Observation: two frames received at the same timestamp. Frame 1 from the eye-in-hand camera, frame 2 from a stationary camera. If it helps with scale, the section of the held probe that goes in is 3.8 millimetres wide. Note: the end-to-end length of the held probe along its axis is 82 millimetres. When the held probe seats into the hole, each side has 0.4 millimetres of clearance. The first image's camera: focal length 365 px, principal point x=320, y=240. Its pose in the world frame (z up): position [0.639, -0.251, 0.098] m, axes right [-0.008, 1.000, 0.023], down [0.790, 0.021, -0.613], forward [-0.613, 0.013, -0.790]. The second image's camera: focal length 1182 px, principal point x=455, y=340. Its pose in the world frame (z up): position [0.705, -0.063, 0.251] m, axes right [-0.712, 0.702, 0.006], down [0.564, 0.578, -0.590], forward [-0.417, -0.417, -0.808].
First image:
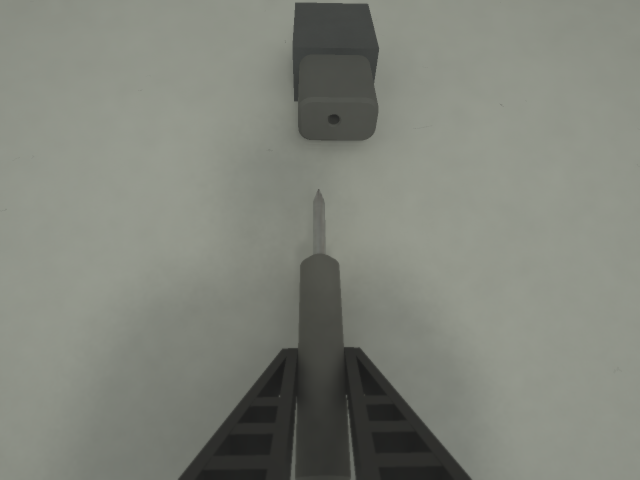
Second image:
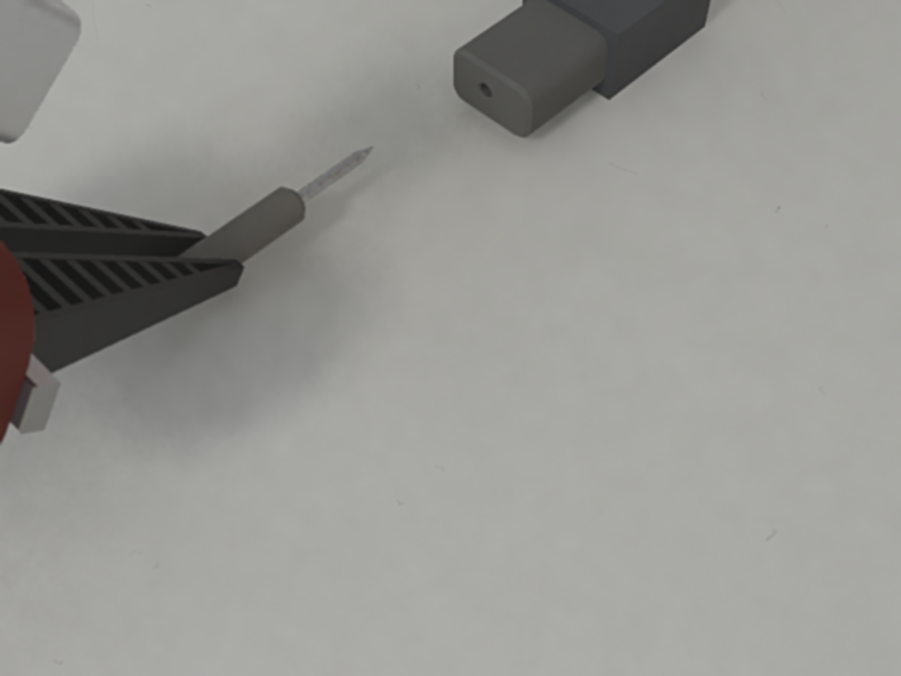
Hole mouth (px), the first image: x=333, y=120
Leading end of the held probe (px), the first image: x=318, y=189
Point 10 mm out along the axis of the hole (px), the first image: x=334, y=136
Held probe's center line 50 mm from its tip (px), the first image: x=320, y=333
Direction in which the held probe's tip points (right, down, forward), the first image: [-0.01, -0.79, 0.62]
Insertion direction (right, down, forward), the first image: [-0.02, -0.79, 0.61]
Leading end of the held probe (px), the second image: x=373, y=147
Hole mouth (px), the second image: x=484, y=91
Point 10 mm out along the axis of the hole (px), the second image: x=461, y=108
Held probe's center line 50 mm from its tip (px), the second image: x=235, y=242
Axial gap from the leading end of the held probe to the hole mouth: 39.1 mm
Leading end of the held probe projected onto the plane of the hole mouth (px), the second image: x=468, y=80
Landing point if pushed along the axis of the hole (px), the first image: x=317, y=119

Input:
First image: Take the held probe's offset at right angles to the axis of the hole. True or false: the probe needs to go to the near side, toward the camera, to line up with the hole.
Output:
False
